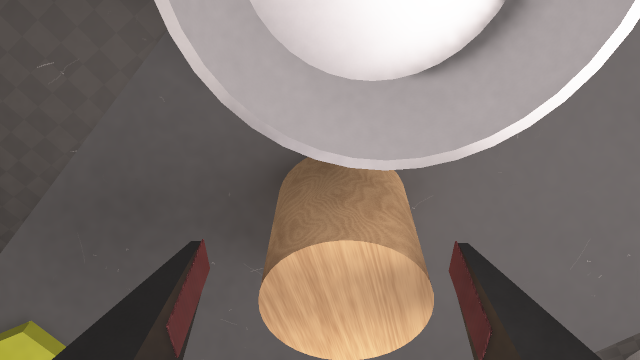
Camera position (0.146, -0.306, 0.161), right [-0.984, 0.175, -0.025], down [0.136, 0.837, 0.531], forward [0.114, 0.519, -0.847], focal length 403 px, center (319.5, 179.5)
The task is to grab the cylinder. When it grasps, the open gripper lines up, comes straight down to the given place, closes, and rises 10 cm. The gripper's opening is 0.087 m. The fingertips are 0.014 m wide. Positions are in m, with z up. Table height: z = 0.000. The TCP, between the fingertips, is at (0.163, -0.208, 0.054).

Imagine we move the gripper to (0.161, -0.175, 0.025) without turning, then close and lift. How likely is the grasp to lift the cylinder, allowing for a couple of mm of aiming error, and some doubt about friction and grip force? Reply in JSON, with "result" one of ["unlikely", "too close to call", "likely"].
{"result": "likely"}

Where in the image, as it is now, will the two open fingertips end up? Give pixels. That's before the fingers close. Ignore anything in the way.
(249, 264) and (438, 265)

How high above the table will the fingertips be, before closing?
0.025 m

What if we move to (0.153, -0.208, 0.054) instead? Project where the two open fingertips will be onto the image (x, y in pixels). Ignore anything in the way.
(231, 251) and (478, 253)

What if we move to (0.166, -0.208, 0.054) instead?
(198, 255) and (442, 257)

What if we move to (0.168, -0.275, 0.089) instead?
(28, 129) and (467, 129)

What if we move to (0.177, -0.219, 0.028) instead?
(181, 194) and (398, 196)

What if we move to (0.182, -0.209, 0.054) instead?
(156, 258) and (397, 260)

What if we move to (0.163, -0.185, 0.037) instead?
(235, 267) and (441, 269)
